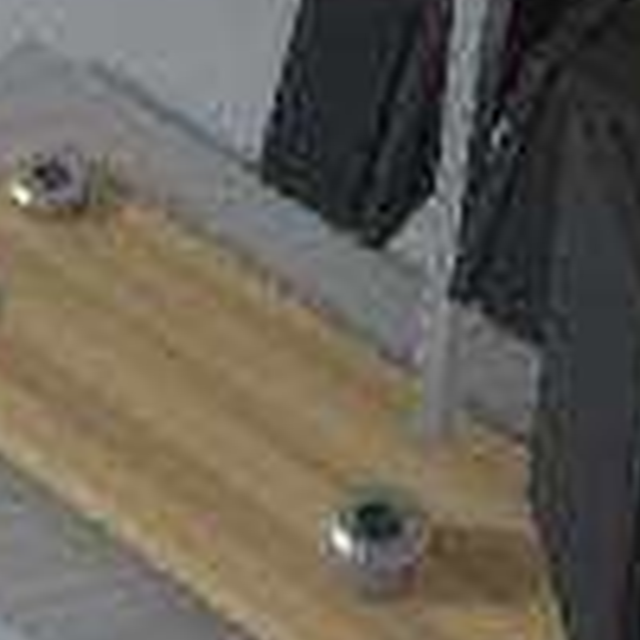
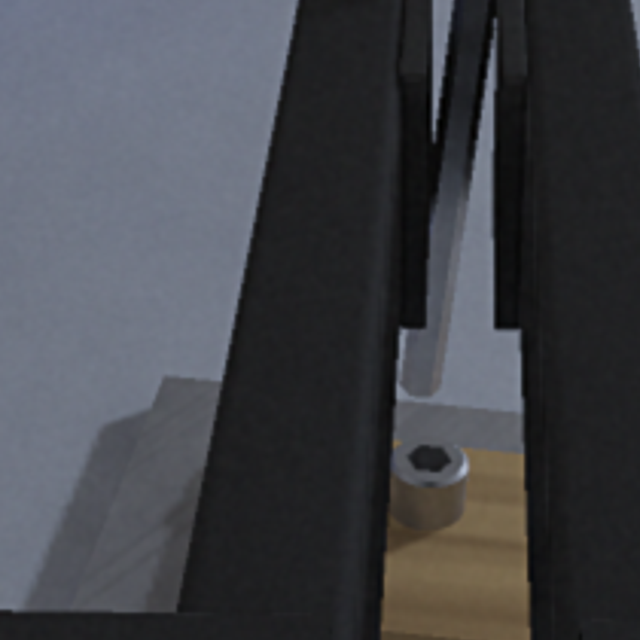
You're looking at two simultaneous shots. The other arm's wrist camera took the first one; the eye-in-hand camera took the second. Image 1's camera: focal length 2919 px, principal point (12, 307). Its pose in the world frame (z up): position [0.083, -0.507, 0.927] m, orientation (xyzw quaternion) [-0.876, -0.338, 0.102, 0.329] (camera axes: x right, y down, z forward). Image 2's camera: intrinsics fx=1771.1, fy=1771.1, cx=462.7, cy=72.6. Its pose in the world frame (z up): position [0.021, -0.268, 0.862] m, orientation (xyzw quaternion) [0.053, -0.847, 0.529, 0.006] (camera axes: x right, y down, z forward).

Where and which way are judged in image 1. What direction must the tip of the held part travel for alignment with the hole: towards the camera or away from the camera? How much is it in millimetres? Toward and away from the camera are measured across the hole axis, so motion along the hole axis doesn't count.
Towards, 2.0 mm
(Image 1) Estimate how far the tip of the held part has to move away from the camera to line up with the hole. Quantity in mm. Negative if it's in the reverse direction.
-2.0
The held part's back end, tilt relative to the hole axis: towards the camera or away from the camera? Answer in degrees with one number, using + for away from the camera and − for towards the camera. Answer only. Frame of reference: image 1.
-2
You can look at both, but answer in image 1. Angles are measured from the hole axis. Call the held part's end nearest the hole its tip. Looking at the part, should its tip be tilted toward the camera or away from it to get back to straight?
toward
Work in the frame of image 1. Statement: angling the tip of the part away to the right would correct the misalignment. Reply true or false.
false
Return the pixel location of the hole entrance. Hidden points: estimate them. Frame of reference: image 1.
(380, 521)
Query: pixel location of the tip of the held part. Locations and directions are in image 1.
(436, 425)
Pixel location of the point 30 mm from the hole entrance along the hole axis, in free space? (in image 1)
(447, 237)
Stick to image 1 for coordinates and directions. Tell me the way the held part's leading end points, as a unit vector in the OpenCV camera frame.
[0.05, 0.64, 0.77]
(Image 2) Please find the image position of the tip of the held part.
(419, 389)
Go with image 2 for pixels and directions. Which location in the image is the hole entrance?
(429, 458)
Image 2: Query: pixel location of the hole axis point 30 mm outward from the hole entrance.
(450, 162)
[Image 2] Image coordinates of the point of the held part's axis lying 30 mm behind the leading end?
(466, 64)
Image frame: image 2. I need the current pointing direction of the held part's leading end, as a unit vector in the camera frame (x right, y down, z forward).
[-0.13, 0.91, 0.38]
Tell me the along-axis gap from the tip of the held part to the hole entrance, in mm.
9.4 mm
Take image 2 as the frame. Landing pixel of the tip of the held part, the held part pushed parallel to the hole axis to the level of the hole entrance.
(413, 476)
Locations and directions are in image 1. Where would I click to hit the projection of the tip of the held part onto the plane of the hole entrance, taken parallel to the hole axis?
(415, 507)
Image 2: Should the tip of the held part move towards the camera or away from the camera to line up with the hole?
Away
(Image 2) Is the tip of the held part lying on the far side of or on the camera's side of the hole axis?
Camera's side
